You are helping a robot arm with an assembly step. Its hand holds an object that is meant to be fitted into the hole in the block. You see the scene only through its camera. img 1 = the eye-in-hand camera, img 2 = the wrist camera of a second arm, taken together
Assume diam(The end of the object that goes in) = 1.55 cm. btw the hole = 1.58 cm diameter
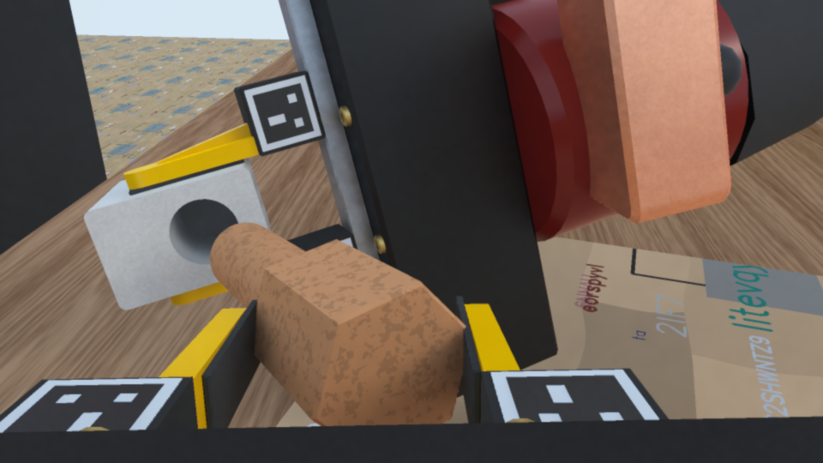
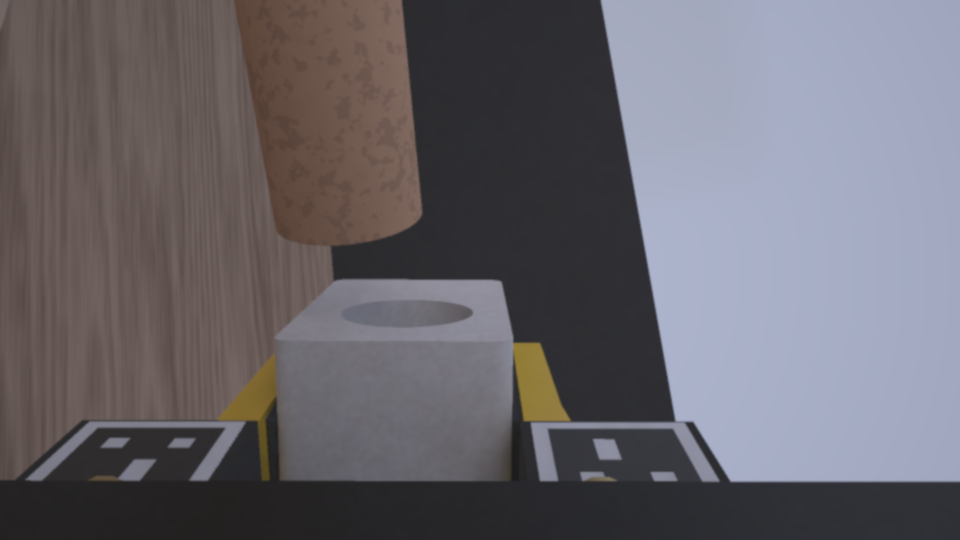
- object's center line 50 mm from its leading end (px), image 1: [340, 330]
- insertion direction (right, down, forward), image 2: [-0.01, 0.99, 0.15]
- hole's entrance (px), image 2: [407, 312]
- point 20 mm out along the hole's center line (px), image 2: [405, 142]
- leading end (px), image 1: [245, 256]
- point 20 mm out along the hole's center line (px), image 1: [200, 254]
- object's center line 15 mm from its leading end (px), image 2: [329, 74]
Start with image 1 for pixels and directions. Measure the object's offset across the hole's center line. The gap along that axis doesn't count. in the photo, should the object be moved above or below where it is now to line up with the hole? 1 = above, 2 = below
1
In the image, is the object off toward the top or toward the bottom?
Bottom
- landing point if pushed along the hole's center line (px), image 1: [244, 243]
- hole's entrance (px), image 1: [204, 232]
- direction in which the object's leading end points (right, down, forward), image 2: [0.06, 0.91, 0.42]
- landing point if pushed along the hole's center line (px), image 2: [352, 326]
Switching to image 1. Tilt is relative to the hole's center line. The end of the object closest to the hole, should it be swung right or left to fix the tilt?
It should be swung right.
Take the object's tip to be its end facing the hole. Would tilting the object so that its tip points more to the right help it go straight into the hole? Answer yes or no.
yes
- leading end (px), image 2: [349, 217]
